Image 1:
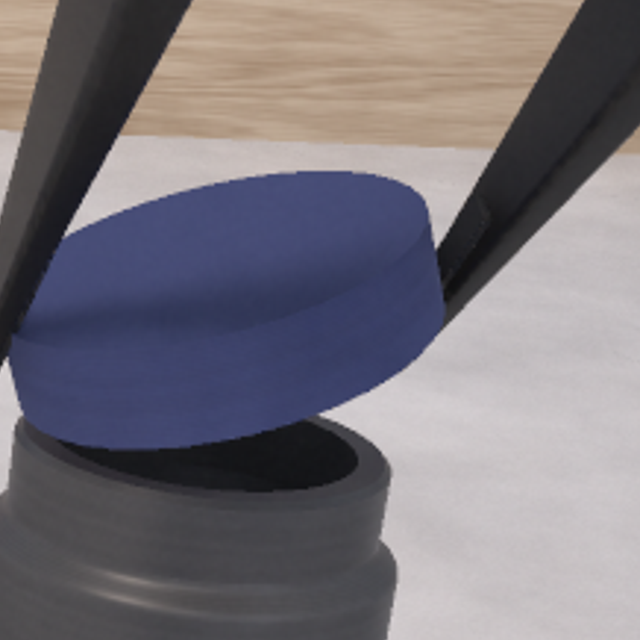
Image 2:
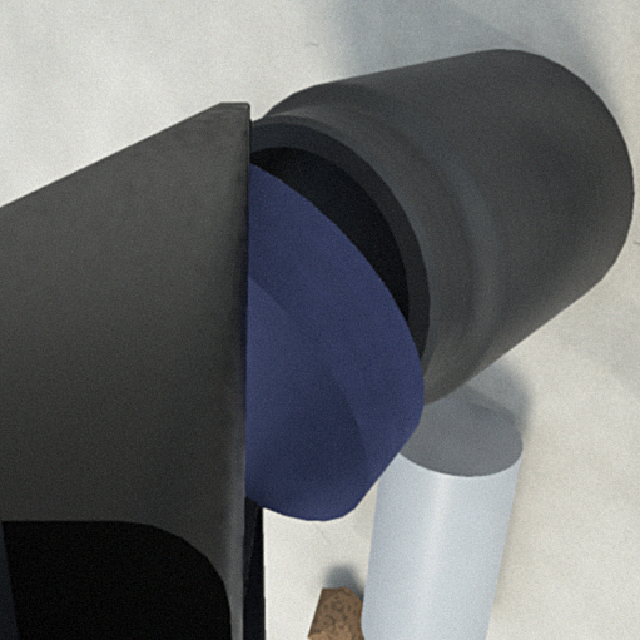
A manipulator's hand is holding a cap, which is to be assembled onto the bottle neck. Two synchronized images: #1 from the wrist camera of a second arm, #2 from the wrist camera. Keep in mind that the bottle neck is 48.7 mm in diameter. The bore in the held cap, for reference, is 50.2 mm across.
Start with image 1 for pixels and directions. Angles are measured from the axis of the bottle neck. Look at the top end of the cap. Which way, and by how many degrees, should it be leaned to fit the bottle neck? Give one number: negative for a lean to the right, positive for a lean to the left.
-19°
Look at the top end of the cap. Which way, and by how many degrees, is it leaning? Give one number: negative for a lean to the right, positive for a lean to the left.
+19°
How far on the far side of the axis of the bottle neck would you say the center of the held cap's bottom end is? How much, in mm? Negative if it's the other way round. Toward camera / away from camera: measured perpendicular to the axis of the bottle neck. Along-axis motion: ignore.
-3.3
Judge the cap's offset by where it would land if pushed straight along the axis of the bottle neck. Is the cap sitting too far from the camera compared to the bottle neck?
No
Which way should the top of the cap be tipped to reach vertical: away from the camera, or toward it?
away
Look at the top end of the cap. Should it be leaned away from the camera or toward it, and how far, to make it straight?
Away from the camera, 8 degrees
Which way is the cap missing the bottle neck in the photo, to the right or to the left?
It's missing it to the right.
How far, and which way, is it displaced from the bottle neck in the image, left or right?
1.5 mm right
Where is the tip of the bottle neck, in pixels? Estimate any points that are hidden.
(202,440)
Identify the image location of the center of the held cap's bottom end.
(227,352)
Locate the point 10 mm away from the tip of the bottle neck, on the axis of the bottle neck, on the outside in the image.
(213,365)
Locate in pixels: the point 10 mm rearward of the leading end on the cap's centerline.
(211,278)
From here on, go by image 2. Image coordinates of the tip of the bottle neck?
(297,277)
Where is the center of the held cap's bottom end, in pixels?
(259,310)
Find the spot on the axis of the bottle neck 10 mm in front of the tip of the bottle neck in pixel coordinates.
(252,297)
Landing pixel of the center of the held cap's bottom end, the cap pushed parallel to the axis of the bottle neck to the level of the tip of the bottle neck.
(316,284)
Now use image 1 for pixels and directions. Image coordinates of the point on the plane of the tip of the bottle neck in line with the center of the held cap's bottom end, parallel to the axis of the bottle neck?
(212,449)
